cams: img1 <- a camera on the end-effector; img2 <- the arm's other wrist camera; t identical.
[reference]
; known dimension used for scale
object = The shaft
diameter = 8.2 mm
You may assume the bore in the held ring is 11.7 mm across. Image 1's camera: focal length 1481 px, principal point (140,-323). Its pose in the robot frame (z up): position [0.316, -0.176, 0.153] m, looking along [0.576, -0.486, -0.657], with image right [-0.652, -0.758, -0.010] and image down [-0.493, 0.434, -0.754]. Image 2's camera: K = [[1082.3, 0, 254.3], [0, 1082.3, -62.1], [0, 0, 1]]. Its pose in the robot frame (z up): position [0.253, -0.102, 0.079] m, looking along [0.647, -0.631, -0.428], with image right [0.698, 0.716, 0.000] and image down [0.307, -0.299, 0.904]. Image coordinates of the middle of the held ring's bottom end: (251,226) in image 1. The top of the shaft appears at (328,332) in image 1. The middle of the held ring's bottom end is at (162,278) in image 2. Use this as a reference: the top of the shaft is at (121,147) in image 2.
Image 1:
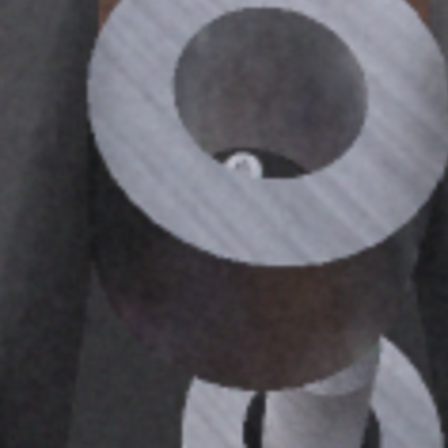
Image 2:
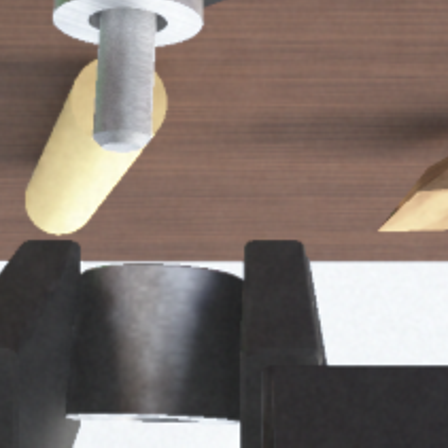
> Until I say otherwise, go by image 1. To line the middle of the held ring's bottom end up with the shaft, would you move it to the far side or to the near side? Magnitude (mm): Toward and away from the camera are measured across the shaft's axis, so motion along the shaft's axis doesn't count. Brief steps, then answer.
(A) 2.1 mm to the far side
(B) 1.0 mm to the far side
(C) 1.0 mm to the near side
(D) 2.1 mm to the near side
Image 1: leading end at (251,226), shaft at (328,332)
Image 2: leading end at (162,278), shaft at (121,147)
Let g be the gap along the axis, d the offset away from image 1's camera, and s the offset to the right in image 1
s ≈ -6.3 mm
In image 1 it looks 5.4 mm out along the axis: 0.43 g + 0.9 d + 0.05 s = 5.4
In image 2 it looks 16.7 mm out along the axis: 0.97 g + 0.25 d = 16.7
Solving: g = 17.8 mm, d = -2.1 mm
So: A

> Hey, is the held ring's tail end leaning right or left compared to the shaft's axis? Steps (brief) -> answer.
Leading end at (251,226)
10 mm back along its center line: (261,149)
If it were straight, that would be at (257,145)
The difference has a component of 5.1 px right
At about 15.98 px/mm, that's 5.1 / 15.98 = 0.3 mm
Its tail end leans asin(0.3 / 10) = 2° that way, so its leading end points left
So: right
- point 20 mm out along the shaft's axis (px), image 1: (350,194)
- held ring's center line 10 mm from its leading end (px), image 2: (157,359)
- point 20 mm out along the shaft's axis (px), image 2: (113,297)
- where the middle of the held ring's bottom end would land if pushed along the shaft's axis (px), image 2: (167,145)
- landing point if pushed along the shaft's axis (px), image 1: (241,346)
